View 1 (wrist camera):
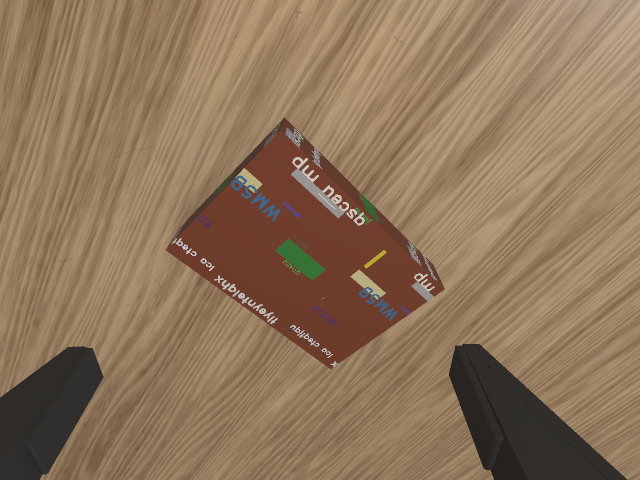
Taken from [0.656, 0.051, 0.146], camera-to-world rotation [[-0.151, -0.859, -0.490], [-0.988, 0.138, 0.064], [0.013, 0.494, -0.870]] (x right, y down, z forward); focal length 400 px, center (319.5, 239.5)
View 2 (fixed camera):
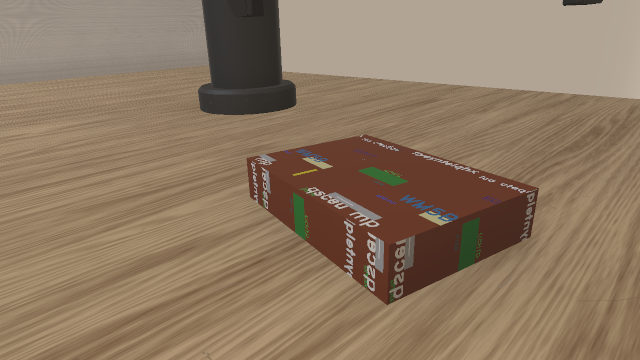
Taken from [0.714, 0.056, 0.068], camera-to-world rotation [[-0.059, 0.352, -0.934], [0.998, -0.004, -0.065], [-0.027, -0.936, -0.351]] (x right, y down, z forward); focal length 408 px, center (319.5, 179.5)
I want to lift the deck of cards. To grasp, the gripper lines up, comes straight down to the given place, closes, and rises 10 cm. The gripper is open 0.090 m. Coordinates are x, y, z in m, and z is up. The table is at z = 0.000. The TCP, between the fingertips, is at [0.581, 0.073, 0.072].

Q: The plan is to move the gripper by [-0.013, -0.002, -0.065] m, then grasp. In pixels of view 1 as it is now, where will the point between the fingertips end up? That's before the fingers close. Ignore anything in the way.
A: [299, 264]

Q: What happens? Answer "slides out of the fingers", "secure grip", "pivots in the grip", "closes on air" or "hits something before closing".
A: hits something before closing

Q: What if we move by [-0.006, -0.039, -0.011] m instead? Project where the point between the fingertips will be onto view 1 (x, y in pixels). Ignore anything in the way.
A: [420, 328]

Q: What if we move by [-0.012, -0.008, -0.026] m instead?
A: [314, 324]
